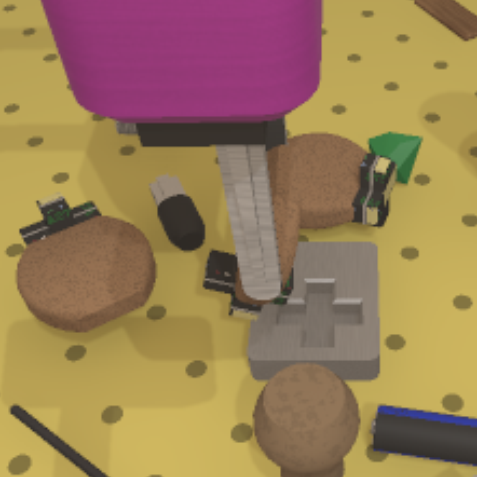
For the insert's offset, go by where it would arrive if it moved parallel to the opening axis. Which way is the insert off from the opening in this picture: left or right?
left
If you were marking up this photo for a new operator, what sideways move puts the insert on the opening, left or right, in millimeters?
Right, 23.5 mm
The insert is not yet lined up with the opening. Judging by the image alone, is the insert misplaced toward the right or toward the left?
Toward the left
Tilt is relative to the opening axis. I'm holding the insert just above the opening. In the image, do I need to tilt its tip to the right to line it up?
Yes
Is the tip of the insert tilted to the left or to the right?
The tip is tilted to the left.
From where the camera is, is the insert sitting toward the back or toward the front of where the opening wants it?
back
